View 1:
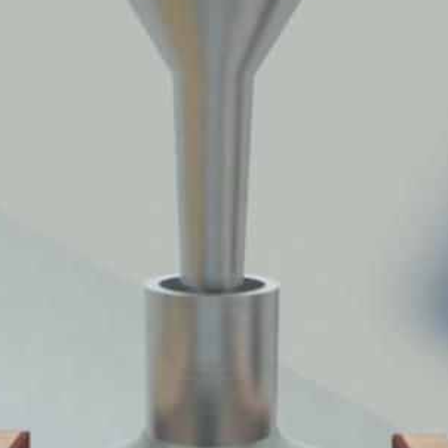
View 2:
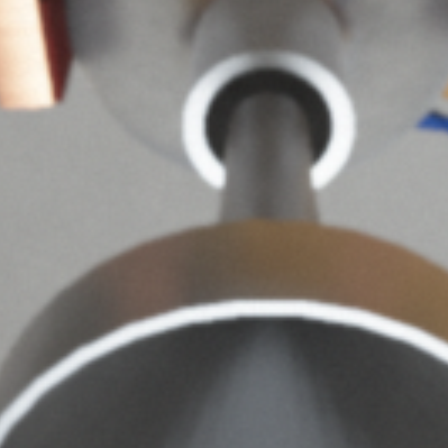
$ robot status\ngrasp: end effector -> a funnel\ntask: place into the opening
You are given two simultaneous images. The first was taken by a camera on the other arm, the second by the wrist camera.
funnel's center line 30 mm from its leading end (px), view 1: [213, 64]
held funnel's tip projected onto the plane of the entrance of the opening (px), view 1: [211, 283]
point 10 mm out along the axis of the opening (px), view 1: [212, 213]
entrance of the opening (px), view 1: [211, 283]
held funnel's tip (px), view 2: [268, 127]
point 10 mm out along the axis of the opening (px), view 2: [268, 171]
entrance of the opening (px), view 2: [268, 127]
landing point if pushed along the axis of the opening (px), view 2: [268, 127]
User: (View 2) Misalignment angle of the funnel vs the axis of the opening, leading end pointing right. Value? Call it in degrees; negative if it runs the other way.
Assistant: 0
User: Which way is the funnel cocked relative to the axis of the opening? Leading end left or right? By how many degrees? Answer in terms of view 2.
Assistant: 0°
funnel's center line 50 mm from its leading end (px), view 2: [268, 425]
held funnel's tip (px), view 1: [211, 282]
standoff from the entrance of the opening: 0.2 mm
